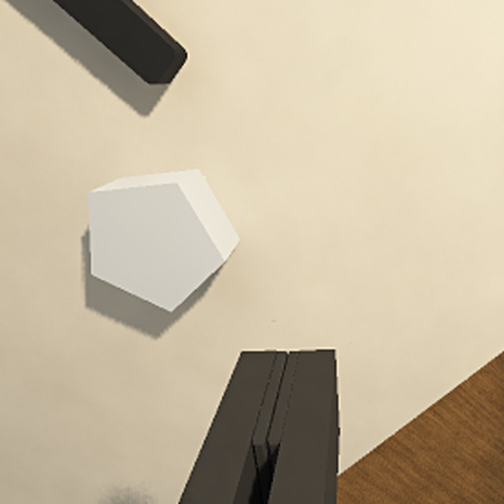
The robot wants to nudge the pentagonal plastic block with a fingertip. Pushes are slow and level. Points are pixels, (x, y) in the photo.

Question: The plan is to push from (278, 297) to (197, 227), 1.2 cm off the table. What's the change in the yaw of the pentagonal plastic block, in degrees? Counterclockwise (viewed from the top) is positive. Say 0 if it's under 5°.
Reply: 30
